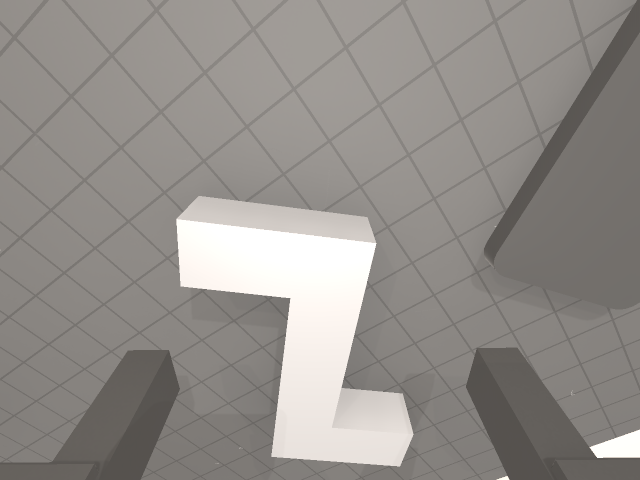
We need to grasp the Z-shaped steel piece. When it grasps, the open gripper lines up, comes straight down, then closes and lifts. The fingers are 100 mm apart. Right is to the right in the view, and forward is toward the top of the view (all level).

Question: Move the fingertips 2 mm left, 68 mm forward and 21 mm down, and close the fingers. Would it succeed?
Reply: No.

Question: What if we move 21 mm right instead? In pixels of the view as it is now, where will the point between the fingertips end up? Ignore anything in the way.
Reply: [383, 367]

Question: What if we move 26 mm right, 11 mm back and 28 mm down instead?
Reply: [382, 334]

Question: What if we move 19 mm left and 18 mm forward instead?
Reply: [263, 327]

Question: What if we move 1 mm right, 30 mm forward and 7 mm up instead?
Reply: [328, 311]

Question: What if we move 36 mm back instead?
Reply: [322, 433]

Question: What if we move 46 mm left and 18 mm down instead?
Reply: [203, 331]
